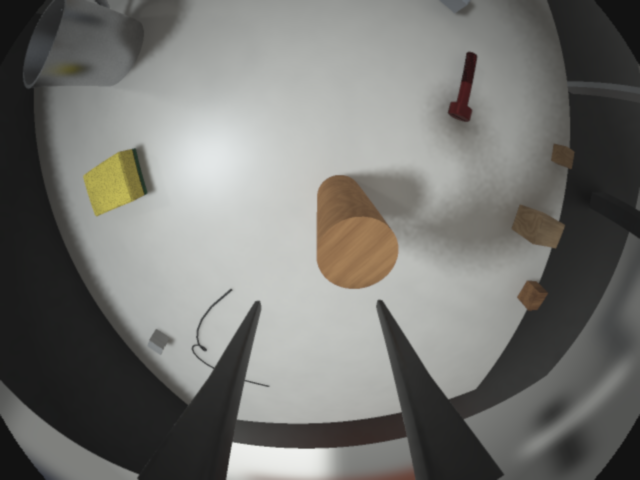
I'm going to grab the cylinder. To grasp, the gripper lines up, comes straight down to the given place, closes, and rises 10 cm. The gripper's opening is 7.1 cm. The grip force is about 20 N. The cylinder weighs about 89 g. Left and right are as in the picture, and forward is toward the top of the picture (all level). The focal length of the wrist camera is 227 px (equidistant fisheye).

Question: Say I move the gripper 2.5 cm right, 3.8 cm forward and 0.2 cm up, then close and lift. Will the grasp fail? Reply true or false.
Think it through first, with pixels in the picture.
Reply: Open fingertips: (297, 252) and (428, 250)
Their height above the table: 10.5 cm
Way in: clear.
The fingers overlap it by 0.3 cm from their tips.
Width at the pads: 4.1 cm
Once gripped, the pads press on it head-on.
Weight: about 89 g
Center of mass: (346, 217), 0.1 cm horizontally from the middle of where it's gripped
The pads can hold that.
Answer: false

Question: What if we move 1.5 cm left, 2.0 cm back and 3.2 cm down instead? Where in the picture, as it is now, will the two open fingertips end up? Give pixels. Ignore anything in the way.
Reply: (255, 294) and (345, 294)

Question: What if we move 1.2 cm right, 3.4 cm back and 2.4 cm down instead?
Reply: (288, 315) and (378, 313)
